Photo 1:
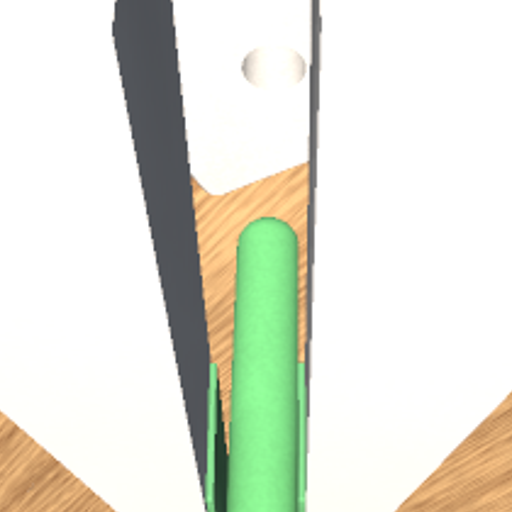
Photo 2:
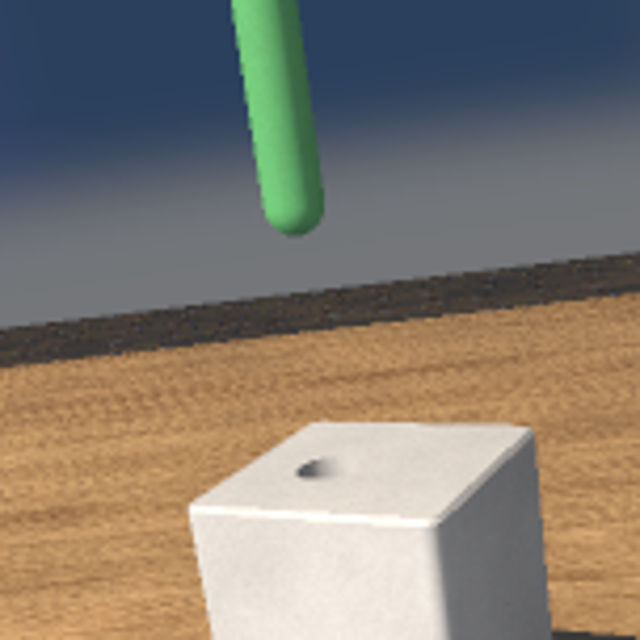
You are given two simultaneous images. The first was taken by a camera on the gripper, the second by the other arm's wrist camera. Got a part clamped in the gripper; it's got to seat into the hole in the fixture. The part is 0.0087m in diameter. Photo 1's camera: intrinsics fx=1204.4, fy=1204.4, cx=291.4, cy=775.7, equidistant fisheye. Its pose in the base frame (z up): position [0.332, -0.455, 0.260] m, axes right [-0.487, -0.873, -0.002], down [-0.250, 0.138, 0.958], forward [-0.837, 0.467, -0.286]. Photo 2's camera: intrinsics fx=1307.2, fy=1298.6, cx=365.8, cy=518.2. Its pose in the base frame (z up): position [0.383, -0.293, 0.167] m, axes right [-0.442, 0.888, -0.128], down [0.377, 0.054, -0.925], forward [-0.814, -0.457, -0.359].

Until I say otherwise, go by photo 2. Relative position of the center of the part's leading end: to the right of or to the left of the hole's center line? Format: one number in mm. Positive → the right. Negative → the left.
0.6
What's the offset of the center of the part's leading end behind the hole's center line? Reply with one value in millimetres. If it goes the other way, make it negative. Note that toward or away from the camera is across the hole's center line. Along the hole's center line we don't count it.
-0.1
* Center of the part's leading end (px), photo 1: (268, 225)
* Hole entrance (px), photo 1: (274, 68)
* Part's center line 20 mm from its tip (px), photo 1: (265, 332)
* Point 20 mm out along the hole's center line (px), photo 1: (272, 150)
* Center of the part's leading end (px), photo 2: (298, 235)
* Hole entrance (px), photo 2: (329, 467)
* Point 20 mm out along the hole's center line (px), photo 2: (310, 340)
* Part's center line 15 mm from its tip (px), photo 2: (282, 127)
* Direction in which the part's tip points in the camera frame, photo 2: [0.13, 0.92, 0.37]
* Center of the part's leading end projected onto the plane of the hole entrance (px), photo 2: (333, 467)
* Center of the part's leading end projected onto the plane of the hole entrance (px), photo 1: (271, 70)
